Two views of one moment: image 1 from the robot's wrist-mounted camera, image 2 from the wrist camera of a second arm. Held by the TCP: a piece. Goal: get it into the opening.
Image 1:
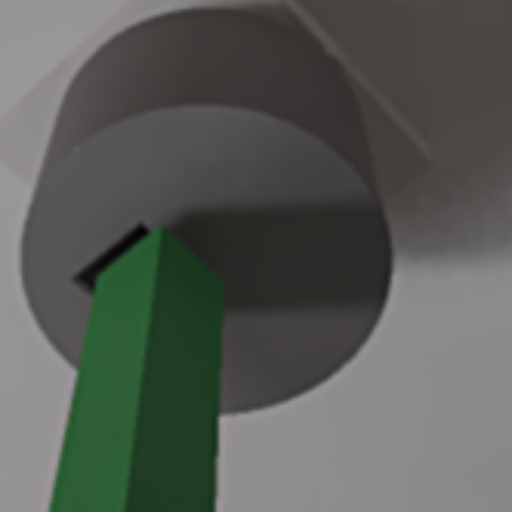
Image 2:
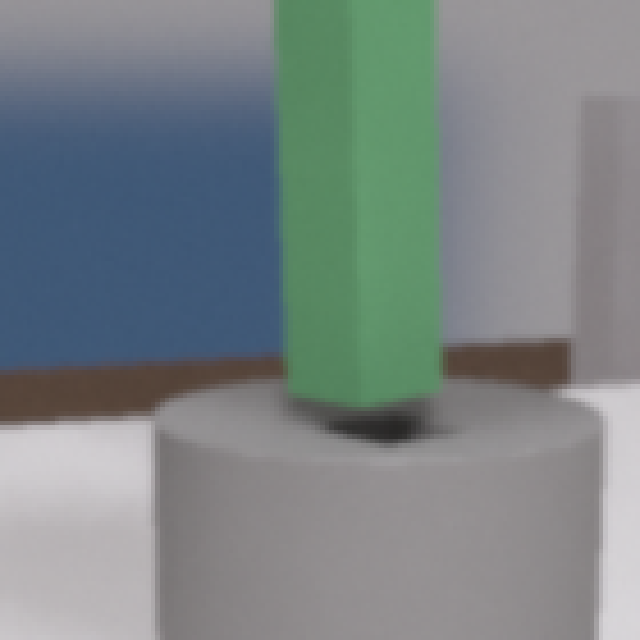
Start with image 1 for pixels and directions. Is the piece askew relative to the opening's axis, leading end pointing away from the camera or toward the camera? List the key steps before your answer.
Leading end at (160, 279)
50 mm back along its center line: (139, 454)
If it were straight, that would be at (144, 461)
The difference has a component of 6.8 px toward the camera
At about 4.69 px/mm, that's 6.8 / 4.69 = 1.4 mm
Its tail end leans asin(1.4 / 50) = 2° that way, so its leading end points away from the camera
Final answer: Away

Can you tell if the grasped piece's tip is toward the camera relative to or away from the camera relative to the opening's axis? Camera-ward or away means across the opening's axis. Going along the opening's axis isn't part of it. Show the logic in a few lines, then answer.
Image 1: leading end at (160, 279), opening at (141, 281)
Image 2: leading end at (364, 392), opening at (389, 427)
Let g be the gap along the axis, d the offset away from image 1's camera, and s the offset to the right in image 1
s ≈ 3.7 mm
In image 1 it looks -0.9 mm out along the axis: 0.57 g + 0.82 d - 0.01 s = -0.9
In image 2 it looks 5.5 mm out along the axis: 0.98 g - 0.02 d + 0.19 s = 5.5
Solving: g = 4.8 mm, d = -4.4 mm
Final answer: Toward

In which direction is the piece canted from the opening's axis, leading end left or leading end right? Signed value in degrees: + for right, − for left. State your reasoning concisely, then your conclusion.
Leading end at (160, 279)
50 mm back along its center line: (139, 454)
If it were straight, that would be at (144, 461)
The difference has a component of 6.4 px left
At about 6.53 px/mm, that's 6.4 / 6.53 = 1.0 mm
Its tail end leans asin(1.0 / 50) = 1° that way, so its leading end points right
Final answer: +1
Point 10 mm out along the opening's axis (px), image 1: (137, 311)
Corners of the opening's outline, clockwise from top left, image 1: (76, 279), (141, 225), (207, 284), (141, 334)
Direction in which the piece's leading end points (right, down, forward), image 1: [0.02, -0.47, 0.88]
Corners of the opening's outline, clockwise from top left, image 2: (306, 426), (391, 412), (473, 428), (387, 444)
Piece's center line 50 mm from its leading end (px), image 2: (356, 64)
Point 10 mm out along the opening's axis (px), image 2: (390, 363)
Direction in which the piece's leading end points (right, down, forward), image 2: [0.03, 0.97, 0.23]
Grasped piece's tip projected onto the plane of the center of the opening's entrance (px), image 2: (364, 422)
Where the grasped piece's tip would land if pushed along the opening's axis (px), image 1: (162, 265)

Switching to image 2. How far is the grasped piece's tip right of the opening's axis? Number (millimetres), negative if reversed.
-4.0

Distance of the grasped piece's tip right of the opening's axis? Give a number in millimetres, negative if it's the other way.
-4.0
